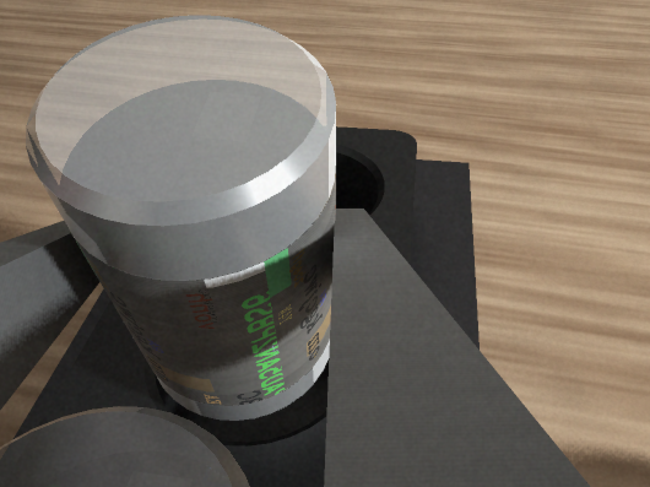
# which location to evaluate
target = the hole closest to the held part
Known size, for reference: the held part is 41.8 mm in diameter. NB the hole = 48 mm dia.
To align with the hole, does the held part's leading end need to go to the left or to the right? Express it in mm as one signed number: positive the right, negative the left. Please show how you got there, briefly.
Bottom at (244, 333), hole at (255, 344)
Gap along the axis ≈ 5.8 mm
Pushed straight in, it lands at (247, 349)
Its miss has a component of 9.4 px to the left
Scale that way ≈ 4.27 px/mm
Offset = 9.4 / 4.27 = 2.2 mm
So: 2.2

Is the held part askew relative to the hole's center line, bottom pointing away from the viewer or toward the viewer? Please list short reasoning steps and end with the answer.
If it were straight, the held part would be seen about 40° from end-on
It's seen about 28° from end-on
Its back end leans 40 - 28 = 12° toward the viewer, so its bottom points away from the viewer
So: Away

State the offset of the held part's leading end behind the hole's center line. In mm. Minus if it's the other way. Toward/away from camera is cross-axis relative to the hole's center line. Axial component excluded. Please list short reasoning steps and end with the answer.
Bottom at (244, 333), hole at (255, 344)
Gap along the axis ≈ 5.8 mm
Pushed straight in, it lands at (247, 349)
Its miss has a component of 2.8 px toward the viewer
Scale that way ≈ 3.32 px/mm
Offset = 2.8 / 3.32 = 0.8 mm
So: -0.8
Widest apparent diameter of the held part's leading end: 167 px
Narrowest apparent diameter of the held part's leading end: 145 px
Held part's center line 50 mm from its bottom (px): (207, 191)
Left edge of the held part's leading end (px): (160, 352)
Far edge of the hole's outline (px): (242, 275)
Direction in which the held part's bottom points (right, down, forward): [-0.01, 0.61, 0.79]
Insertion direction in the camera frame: [0.01, 0.76, 0.65]
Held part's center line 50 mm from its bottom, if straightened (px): (209, 151)
